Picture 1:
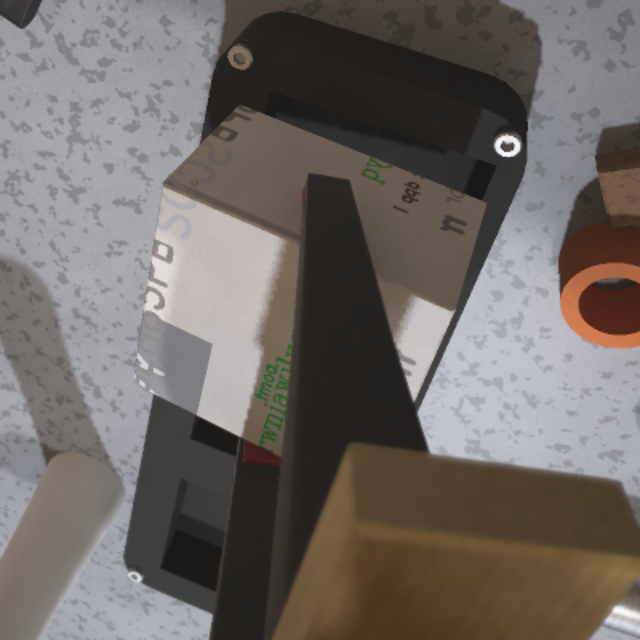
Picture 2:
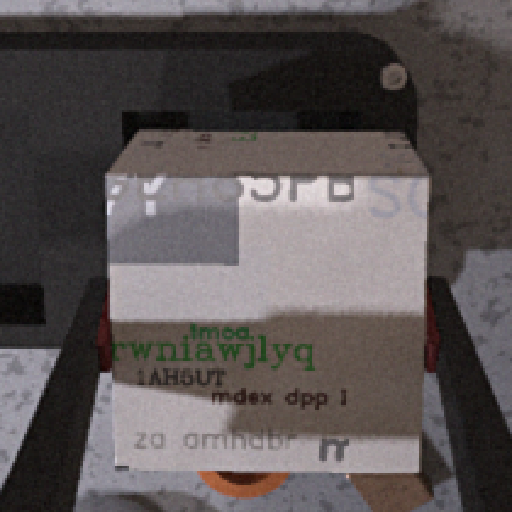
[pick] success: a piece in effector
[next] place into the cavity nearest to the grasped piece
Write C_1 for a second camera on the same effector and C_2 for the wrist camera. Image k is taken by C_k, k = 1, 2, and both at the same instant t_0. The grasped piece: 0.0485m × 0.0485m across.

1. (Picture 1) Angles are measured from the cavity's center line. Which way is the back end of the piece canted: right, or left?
It's canted left.
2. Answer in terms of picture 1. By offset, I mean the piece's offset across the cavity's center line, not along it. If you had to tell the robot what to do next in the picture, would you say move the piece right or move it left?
I'd say move it right.
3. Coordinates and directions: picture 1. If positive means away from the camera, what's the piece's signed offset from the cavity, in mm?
-5.7 mm
